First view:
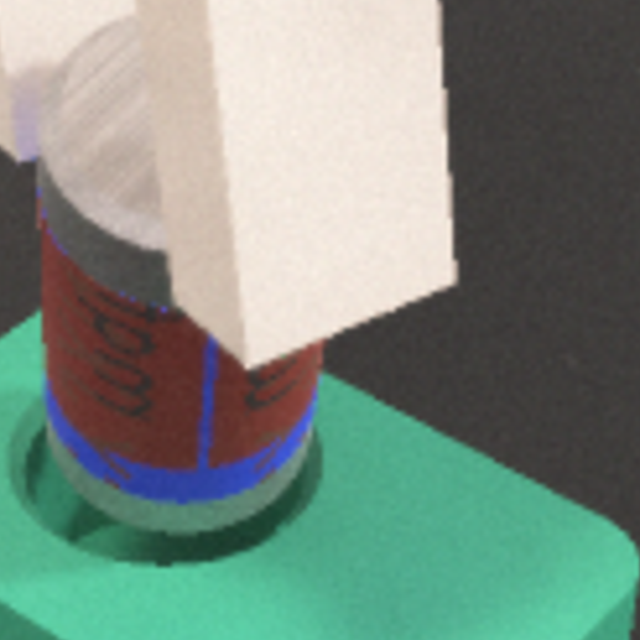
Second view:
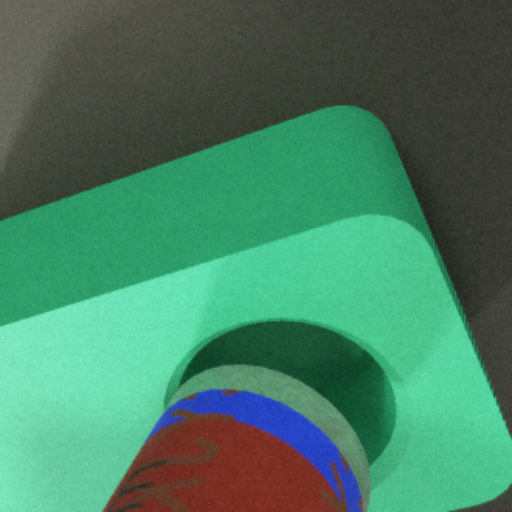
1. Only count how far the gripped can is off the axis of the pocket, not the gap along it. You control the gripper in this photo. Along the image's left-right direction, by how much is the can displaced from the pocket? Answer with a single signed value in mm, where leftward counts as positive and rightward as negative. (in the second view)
+3.3 mm
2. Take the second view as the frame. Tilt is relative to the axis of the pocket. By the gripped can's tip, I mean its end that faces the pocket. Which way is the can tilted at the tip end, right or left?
Right
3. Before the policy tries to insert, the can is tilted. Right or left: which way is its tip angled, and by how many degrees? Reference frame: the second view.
Right, 16 degrees
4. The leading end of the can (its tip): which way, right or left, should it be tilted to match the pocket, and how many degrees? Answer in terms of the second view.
Left, 16°
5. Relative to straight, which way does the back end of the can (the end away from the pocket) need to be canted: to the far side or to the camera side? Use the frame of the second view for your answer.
Far side
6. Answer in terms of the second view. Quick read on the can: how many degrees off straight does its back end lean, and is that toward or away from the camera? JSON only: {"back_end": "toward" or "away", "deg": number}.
{"back_end": "toward", "deg": 9}
